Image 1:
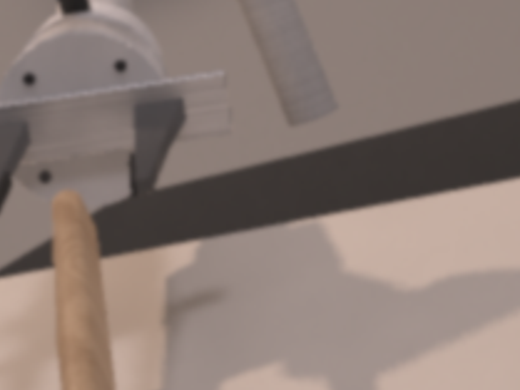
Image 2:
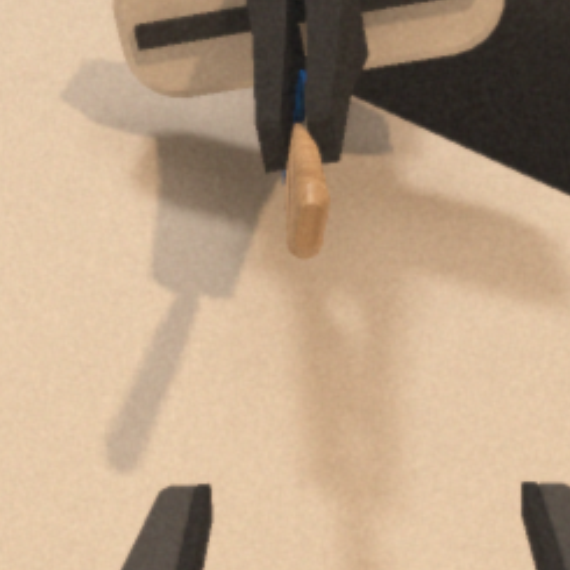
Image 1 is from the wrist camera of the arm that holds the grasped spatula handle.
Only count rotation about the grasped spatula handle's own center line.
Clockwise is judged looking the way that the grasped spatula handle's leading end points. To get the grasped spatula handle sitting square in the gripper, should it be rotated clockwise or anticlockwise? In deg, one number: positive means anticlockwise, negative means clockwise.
-20
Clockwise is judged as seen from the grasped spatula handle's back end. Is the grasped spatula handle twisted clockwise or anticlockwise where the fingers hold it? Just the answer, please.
Anticlockwise
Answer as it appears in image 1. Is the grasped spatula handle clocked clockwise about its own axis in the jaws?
No
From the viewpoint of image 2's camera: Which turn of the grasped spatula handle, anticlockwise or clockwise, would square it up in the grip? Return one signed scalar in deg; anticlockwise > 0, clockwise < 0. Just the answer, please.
20
